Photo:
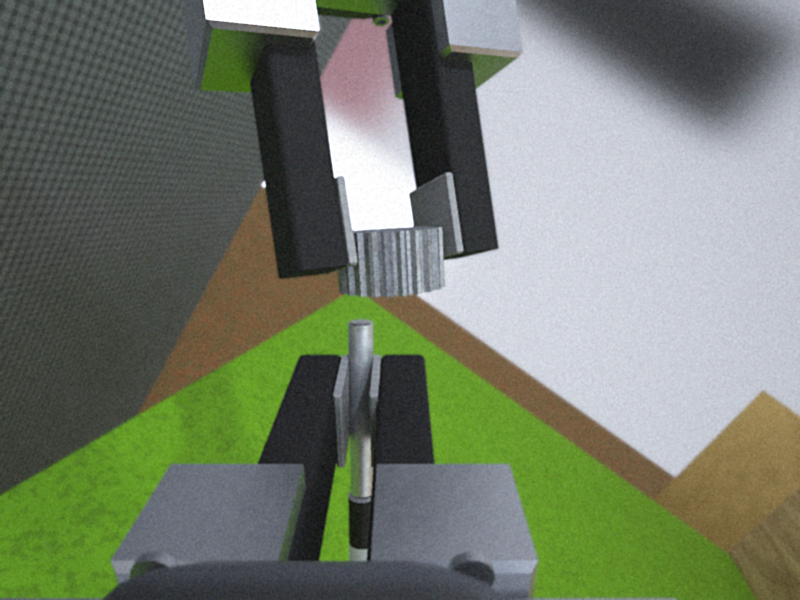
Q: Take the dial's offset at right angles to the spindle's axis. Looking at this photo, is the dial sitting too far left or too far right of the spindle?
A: It's sitting too far right.
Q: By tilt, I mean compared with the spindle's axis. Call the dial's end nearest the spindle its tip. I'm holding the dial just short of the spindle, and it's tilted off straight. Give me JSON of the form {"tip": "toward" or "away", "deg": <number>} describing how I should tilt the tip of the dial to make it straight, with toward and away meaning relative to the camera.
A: {"tip": "toward", "deg": 2}
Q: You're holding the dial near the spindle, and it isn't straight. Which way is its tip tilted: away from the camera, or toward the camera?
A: away
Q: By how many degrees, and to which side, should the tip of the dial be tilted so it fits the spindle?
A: 3° to the left
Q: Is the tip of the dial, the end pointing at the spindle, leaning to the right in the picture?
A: Yes
